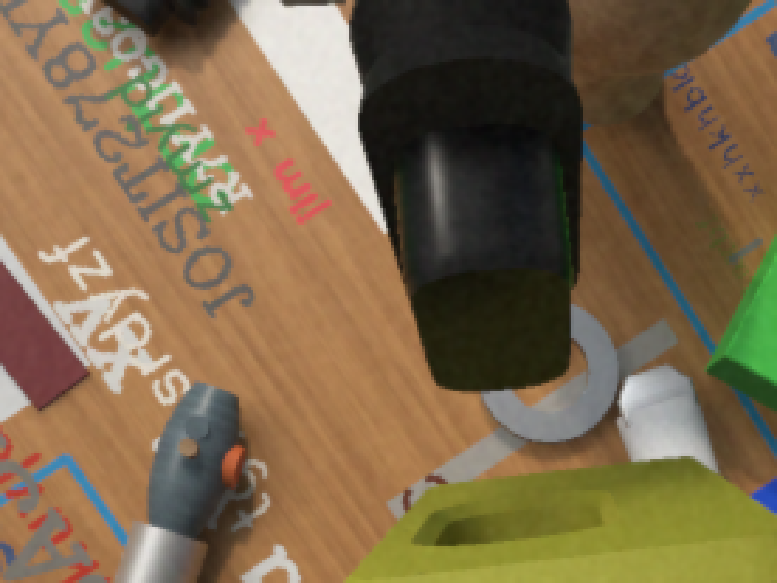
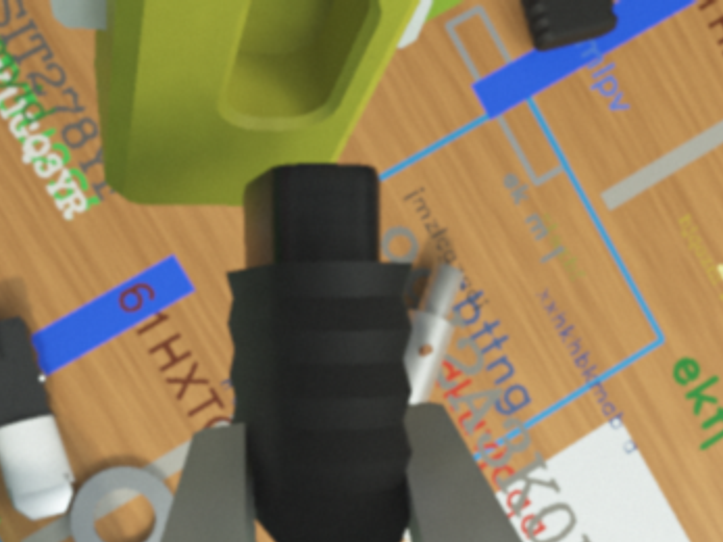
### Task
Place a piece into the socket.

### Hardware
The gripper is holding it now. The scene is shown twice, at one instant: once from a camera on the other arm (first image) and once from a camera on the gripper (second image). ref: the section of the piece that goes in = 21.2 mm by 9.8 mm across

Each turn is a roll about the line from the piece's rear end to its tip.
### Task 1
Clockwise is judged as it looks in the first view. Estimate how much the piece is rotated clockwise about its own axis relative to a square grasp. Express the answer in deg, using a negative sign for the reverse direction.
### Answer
-13
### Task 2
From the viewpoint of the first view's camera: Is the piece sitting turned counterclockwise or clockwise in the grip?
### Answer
counterclockwise
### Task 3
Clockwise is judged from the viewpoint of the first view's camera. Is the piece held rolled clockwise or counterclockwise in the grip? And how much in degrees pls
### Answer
counterclockwise, 13 degrees
